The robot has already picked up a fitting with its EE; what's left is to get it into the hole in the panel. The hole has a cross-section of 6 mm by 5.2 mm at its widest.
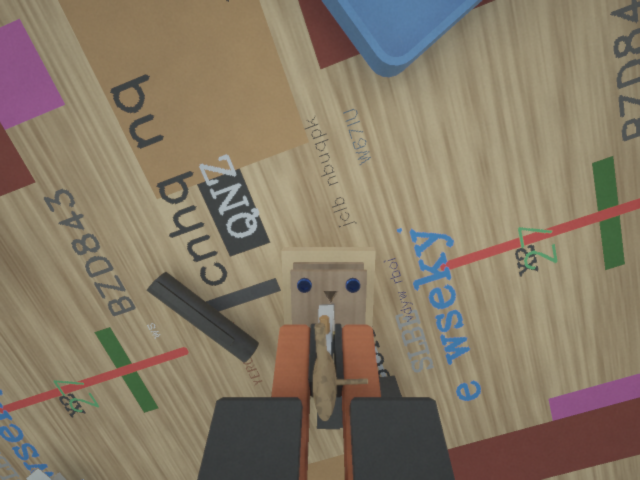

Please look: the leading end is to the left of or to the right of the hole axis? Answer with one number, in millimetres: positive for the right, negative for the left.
-1.4

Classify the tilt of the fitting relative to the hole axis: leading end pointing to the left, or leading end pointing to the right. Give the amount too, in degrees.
right, 1°

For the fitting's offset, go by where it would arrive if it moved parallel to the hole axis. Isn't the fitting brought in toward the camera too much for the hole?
No
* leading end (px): [327, 307]
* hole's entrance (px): [330, 295]
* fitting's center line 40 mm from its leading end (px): [324, 384]
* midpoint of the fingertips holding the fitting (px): [326, 334]
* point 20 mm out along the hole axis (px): [331, 322]
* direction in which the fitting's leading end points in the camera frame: [0.02, -0.22, 0.98]
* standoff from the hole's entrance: 3.4 mm
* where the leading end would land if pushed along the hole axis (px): [327, 303]
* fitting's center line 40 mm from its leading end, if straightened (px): [328, 386]
